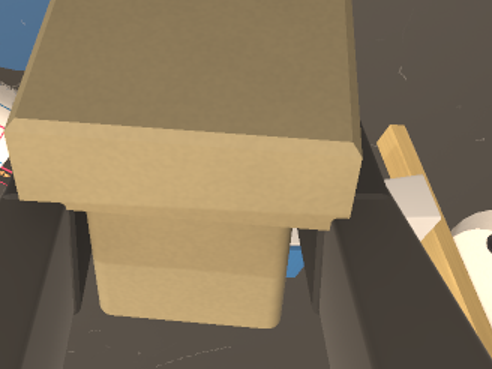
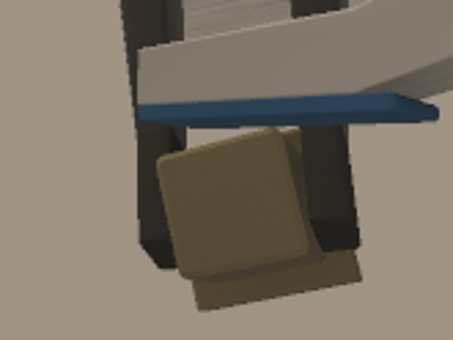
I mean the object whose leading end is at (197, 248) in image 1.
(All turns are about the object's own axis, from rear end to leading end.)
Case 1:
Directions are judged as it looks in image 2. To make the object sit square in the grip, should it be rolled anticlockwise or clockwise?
Clockwise
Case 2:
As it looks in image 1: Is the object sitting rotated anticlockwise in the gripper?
No
